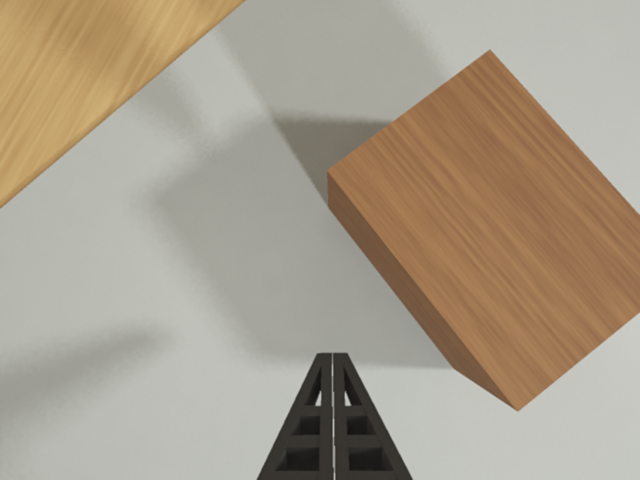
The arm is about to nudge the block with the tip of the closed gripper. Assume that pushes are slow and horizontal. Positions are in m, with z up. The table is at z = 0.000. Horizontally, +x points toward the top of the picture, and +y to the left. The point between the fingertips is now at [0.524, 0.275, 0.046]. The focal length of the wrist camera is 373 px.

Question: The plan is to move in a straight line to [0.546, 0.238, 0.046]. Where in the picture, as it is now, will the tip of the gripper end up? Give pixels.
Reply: [462, 282]

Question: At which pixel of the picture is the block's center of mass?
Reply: [469, 232]

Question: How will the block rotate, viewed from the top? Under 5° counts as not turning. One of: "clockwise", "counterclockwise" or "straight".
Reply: counterclockwise
